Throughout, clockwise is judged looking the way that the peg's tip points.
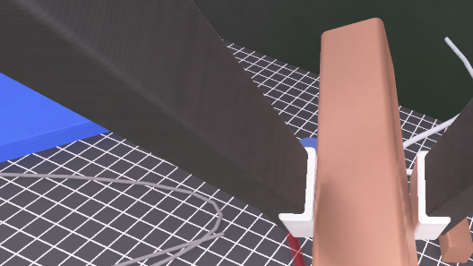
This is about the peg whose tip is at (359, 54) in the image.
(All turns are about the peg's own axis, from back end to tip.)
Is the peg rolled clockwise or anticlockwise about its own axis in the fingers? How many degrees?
16° anticlockwise
